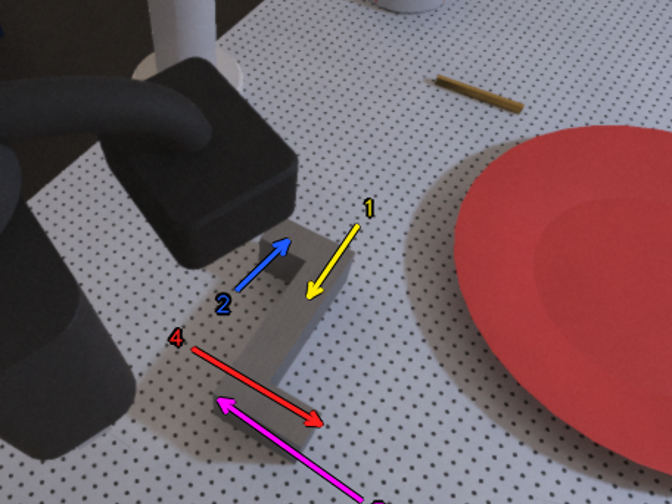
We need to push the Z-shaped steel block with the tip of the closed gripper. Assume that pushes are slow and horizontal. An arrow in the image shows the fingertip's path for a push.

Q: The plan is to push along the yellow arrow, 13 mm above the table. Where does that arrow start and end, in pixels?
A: From (357, 226) to (309, 296)

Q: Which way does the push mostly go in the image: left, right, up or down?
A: down

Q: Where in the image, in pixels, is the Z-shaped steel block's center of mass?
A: (286, 331)

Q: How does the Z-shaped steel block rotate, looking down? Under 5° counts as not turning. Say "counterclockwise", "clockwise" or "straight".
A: straight
